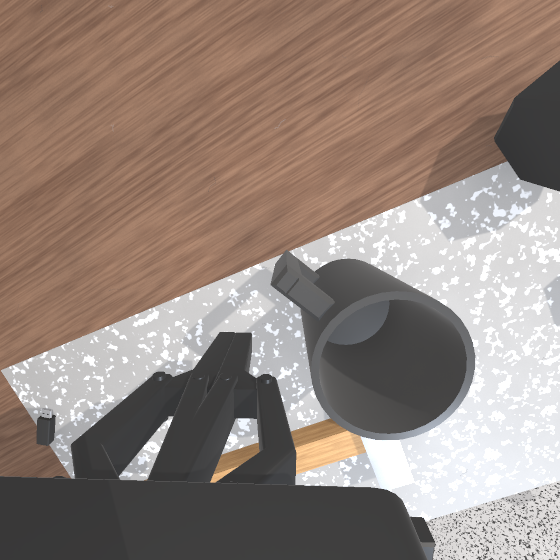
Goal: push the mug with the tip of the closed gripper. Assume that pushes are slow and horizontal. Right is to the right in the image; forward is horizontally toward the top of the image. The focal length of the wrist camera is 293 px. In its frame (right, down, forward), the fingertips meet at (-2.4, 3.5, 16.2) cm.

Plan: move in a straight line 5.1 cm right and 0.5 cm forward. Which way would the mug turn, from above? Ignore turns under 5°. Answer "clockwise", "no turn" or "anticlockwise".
no turn

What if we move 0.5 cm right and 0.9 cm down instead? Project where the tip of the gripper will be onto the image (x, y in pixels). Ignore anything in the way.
(247, 336)

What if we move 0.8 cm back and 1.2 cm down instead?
(239, 347)

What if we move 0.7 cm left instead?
(222, 342)

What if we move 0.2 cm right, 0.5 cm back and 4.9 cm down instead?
(250, 320)
